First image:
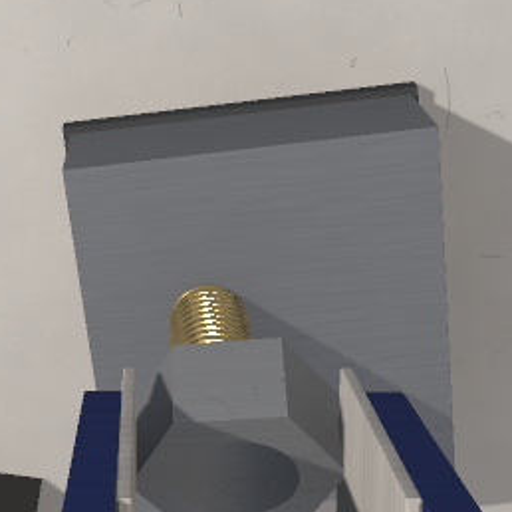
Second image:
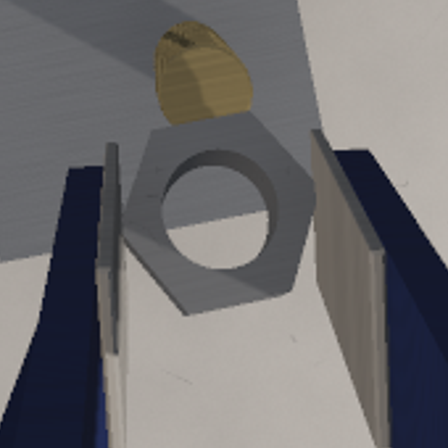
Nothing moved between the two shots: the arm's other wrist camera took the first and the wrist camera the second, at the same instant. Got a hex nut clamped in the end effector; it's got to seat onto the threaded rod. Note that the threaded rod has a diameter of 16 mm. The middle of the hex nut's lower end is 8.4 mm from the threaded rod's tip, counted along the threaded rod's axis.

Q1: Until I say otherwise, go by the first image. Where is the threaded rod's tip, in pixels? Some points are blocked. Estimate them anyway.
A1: (225, 476)
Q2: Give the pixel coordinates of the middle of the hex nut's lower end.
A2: (234, 399)
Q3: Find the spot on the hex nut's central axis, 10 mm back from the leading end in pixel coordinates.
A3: (237, 457)
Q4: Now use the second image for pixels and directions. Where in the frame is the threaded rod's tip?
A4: (205, 92)
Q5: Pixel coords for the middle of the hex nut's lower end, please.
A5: (214, 220)
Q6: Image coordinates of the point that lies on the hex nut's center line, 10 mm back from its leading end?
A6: (218, 211)
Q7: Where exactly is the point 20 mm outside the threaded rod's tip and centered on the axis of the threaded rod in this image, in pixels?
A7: (213, 110)
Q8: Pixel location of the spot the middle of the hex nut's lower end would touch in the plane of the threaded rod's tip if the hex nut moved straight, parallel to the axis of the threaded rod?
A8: (210, 207)
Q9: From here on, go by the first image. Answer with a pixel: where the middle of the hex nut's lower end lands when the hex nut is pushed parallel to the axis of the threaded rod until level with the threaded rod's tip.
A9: (230, 370)
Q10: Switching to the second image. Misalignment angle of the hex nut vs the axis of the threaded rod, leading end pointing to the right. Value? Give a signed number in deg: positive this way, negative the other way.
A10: 0
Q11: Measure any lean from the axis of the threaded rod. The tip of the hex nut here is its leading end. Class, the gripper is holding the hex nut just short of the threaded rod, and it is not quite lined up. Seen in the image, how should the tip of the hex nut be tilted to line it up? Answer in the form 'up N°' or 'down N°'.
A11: up 21°
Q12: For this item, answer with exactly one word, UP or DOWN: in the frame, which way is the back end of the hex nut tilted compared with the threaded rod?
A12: UP
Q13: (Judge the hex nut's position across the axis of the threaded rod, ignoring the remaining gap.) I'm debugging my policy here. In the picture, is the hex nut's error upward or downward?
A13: Downward
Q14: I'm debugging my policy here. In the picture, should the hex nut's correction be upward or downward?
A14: Upward
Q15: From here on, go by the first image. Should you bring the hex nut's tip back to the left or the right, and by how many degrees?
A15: The left, 4°
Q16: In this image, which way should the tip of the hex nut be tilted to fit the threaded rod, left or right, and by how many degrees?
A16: Left, 4 degrees
